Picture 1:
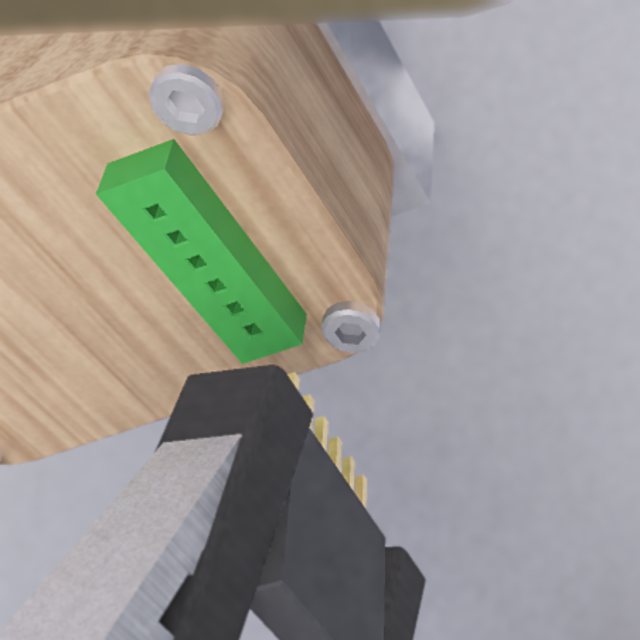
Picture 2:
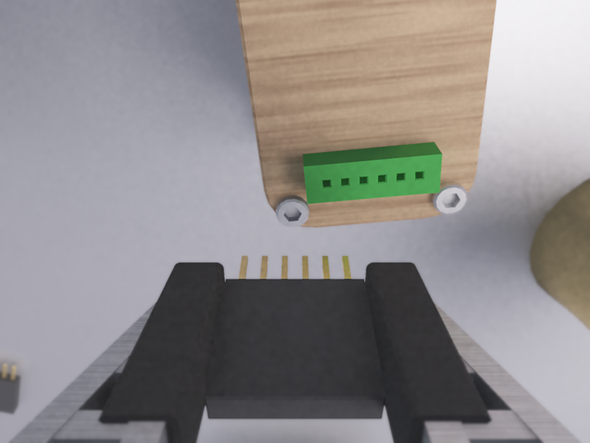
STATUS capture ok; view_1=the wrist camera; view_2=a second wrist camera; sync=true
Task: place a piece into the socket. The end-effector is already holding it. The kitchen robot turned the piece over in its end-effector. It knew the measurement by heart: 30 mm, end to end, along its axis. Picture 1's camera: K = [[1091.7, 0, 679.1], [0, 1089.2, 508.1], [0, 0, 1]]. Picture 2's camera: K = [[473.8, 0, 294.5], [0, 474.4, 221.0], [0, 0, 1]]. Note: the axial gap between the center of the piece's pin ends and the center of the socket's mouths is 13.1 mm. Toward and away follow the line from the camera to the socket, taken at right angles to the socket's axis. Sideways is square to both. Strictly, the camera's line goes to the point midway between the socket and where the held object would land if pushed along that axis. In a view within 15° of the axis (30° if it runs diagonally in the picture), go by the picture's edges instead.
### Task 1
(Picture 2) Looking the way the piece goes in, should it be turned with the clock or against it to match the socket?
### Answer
Against it
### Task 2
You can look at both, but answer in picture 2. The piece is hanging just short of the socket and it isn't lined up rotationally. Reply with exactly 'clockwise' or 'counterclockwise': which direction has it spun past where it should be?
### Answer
clockwise
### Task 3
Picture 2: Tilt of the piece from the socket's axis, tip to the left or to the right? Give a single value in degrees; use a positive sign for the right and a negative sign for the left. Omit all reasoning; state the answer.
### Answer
1
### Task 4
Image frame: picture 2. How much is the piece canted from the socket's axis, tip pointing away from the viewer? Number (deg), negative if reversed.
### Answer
-2
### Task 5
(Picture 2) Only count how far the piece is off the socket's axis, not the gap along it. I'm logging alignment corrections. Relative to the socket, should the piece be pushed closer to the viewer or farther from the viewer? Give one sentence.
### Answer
It should be pushed closer to the viewer.
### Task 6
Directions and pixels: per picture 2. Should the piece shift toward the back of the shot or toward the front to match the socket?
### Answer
Toward the front
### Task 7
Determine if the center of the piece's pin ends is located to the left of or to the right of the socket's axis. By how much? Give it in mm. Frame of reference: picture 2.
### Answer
Left, 16 mm
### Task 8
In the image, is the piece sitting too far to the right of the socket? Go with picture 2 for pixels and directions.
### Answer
No
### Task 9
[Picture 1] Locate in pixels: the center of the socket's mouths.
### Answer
(206, 275)
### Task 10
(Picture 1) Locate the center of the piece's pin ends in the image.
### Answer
(328, 430)
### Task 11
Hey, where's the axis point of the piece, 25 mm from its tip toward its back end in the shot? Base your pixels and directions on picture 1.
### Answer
(316, 610)
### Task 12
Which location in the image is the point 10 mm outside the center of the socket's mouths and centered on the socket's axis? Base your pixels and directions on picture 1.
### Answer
(192, 334)
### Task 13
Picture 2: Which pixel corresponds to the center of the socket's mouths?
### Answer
(372, 179)
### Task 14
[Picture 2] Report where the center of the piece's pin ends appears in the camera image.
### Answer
(294, 257)
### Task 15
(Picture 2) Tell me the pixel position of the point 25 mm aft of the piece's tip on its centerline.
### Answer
(294, 376)
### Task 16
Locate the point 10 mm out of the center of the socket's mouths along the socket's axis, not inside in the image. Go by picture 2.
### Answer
(381, 206)
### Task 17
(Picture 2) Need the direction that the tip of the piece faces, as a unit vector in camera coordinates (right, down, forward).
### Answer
[0.00, -0.56, 0.83]
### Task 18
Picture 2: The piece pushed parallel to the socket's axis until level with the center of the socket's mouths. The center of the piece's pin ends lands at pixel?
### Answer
(294, 218)
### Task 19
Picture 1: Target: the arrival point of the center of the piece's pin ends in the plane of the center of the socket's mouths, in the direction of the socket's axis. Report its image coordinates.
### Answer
(337, 353)
